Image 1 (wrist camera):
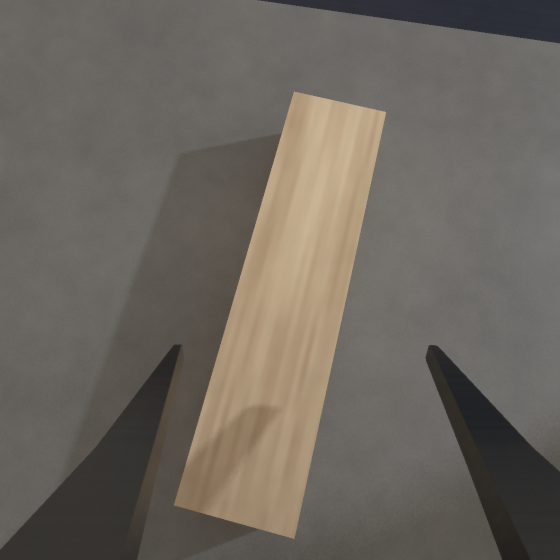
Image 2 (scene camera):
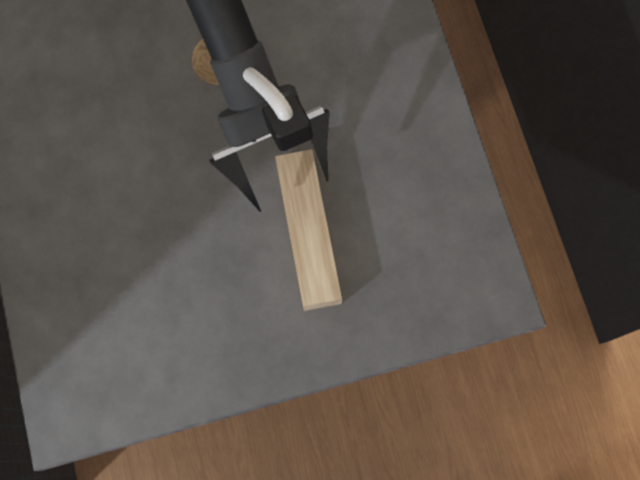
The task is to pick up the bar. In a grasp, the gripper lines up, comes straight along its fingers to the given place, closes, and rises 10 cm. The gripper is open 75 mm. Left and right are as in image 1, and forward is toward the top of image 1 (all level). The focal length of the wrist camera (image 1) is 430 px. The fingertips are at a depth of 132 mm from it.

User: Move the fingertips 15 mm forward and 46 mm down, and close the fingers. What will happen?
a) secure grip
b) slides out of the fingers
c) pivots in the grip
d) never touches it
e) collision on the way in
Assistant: a

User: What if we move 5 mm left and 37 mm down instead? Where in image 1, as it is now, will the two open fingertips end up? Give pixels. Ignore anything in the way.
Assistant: (188, 361) and (381, 362)

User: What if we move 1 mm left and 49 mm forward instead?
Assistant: (190, 203) and (411, 205)

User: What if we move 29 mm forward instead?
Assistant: (188, 261) and (418, 263)

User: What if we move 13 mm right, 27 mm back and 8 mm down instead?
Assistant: (224, 440) and (467, 440)

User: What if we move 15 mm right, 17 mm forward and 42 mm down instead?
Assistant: (243, 320) and (424, 321)

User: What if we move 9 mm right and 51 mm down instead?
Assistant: (229, 365) and (408, 365)

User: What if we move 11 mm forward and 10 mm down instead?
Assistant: (190, 319) and (413, 320)
